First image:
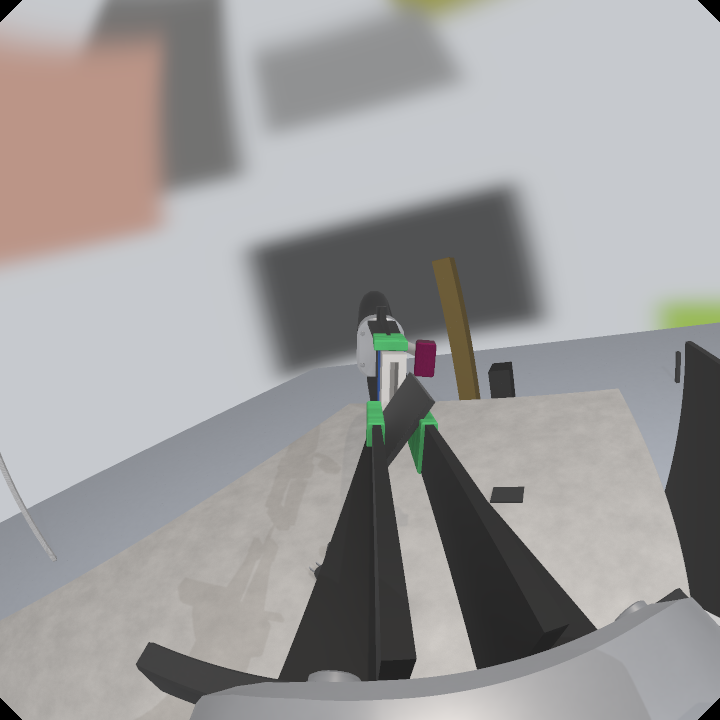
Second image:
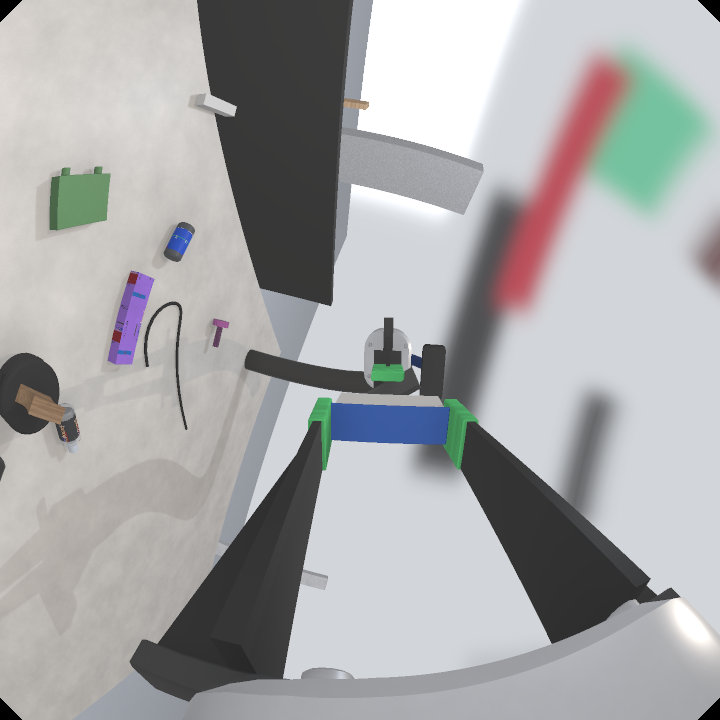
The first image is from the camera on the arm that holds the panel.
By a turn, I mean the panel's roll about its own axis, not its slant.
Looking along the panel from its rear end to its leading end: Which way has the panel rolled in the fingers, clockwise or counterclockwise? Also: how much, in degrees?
clockwise, 32°
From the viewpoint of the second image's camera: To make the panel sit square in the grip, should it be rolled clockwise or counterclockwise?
clockwise
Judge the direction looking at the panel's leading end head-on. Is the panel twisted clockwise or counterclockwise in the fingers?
counterclockwise
